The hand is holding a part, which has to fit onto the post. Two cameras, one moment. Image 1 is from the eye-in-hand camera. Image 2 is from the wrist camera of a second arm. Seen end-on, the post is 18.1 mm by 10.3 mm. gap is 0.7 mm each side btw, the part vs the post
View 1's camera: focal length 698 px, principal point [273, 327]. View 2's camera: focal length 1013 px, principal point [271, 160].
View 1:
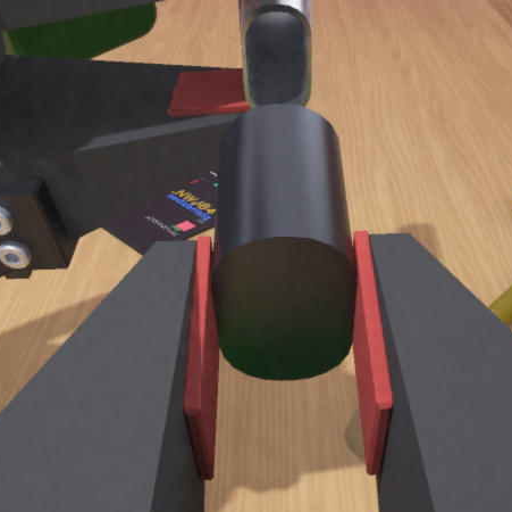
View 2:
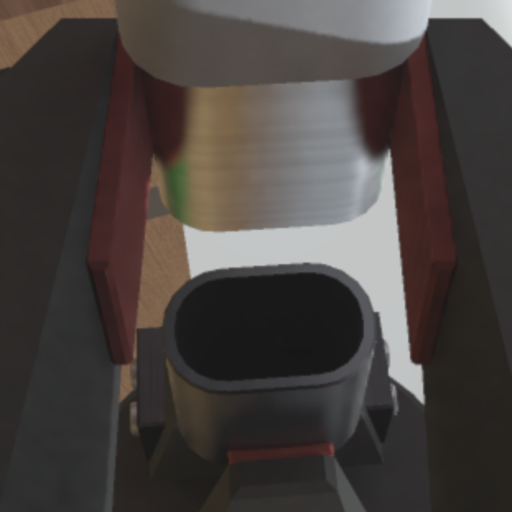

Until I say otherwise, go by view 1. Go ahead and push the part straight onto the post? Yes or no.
Yes. It's lined up and straight, so slide it straight on.
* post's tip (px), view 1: [276, 65]
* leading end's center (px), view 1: [280, 183]
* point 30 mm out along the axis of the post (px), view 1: [281, 194]
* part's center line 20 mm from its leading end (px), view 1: [284, 304]
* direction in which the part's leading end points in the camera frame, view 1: [-0.01, -0.76, 0.65]
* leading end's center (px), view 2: [269, 324]
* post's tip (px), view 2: [270, 174]
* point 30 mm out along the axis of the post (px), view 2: [269, 333]
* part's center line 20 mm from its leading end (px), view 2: [268, 398]
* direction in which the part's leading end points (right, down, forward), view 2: [0.01, -0.57, -0.82]
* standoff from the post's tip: 28 mm
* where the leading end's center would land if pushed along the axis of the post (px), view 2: [270, 174]
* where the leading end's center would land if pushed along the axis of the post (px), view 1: [276, 65]
